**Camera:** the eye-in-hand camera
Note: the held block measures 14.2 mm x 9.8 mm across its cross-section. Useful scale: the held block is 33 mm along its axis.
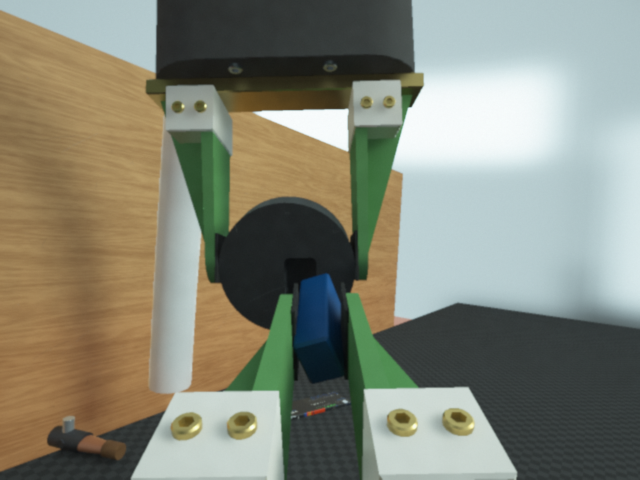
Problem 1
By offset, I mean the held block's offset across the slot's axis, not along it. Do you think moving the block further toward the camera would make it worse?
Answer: No
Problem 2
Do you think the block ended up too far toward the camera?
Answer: No
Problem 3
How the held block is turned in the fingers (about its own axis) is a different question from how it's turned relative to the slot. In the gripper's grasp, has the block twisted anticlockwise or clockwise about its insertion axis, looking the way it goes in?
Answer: Anticlockwise
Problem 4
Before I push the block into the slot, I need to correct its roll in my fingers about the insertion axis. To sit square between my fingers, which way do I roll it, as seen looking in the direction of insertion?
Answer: Clockwise
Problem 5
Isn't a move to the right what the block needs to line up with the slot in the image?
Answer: No
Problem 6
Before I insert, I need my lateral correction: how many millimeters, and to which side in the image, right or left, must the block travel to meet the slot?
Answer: 7 mm, left
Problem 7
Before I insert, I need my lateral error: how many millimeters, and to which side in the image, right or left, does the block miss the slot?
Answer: 7 mm, right
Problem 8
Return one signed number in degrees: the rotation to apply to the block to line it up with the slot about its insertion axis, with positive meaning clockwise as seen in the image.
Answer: 18.5
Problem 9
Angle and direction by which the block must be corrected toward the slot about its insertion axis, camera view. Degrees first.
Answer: 18.5° clockwise
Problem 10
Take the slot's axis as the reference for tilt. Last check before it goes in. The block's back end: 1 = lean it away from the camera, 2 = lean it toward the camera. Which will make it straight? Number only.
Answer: 2
